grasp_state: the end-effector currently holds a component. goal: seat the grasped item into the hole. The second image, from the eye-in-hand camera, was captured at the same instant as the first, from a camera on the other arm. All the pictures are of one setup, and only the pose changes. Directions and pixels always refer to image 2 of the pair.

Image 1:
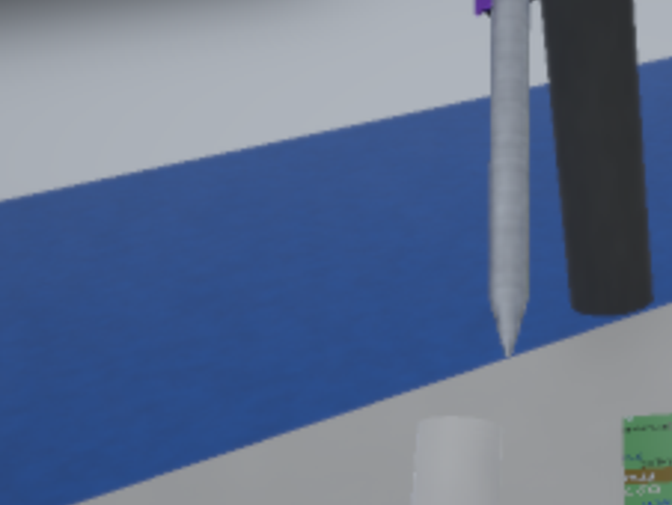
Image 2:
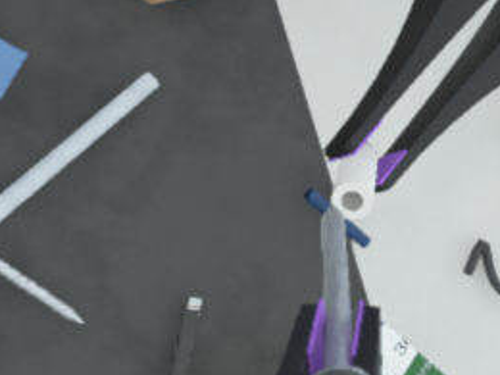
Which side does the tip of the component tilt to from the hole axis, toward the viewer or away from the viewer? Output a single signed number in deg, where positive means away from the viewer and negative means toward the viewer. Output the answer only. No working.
3.6

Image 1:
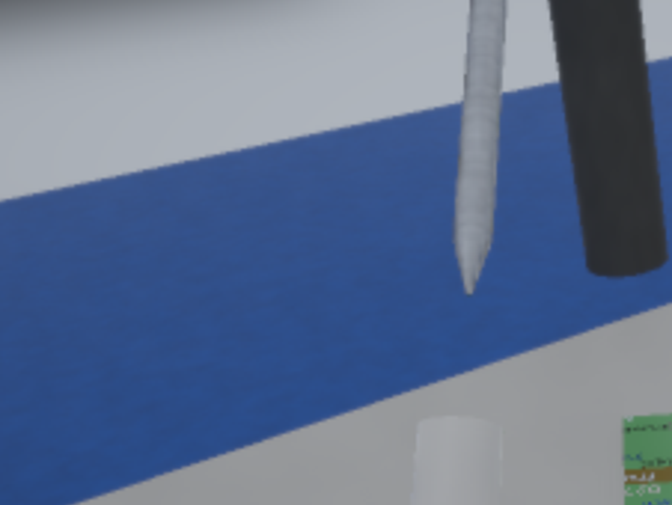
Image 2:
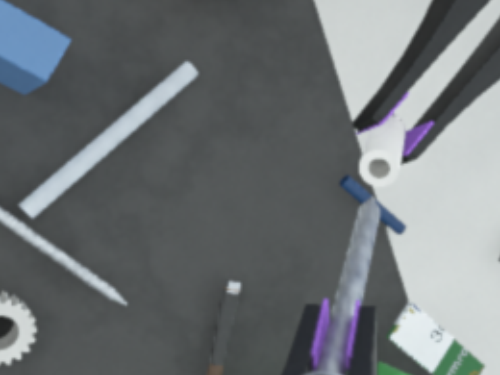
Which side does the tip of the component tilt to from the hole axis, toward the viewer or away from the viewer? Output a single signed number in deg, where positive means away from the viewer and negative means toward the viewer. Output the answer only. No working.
-0.4

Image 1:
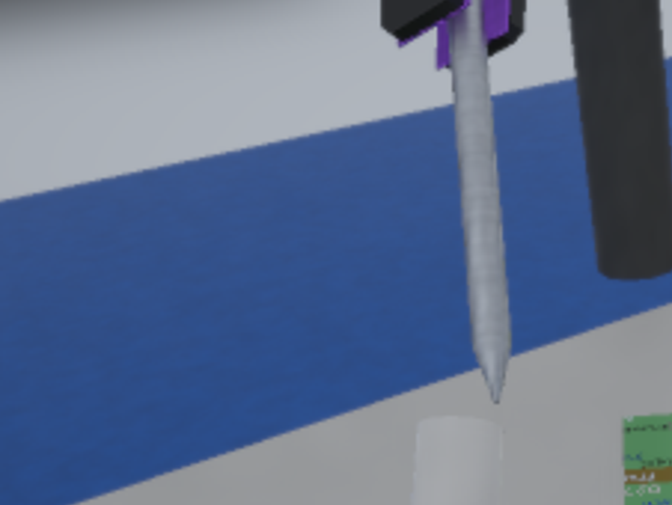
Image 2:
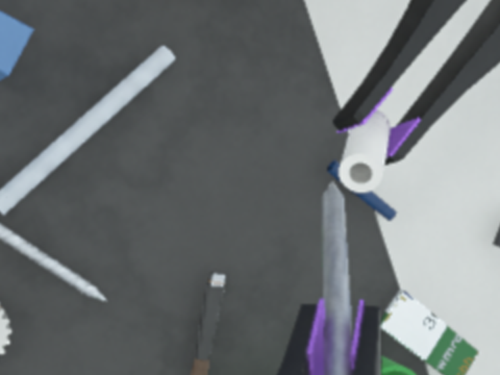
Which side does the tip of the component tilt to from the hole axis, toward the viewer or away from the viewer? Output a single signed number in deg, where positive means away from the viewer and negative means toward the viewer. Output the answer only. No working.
-0.1
